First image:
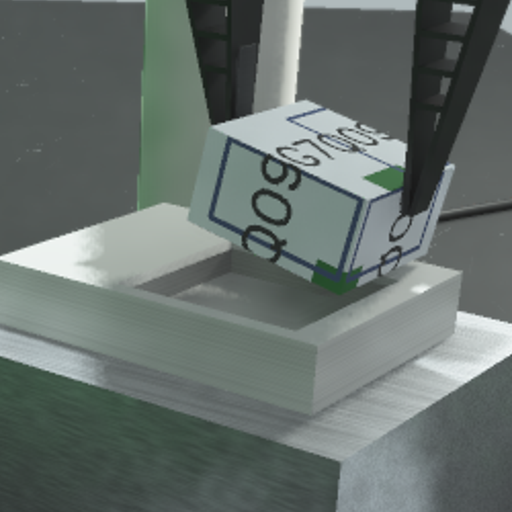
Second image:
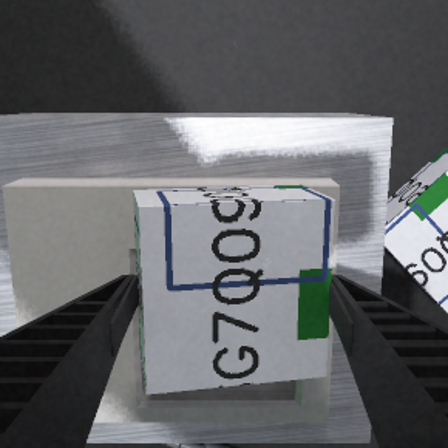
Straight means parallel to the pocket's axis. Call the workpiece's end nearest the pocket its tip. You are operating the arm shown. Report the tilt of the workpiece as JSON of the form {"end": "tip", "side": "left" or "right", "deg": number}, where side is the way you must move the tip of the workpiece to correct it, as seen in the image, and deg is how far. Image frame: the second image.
{"end": "tip", "side": "right", "deg": 12}
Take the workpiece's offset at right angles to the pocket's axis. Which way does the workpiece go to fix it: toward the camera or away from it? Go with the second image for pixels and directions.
Away from the camera, 24.0 mm.
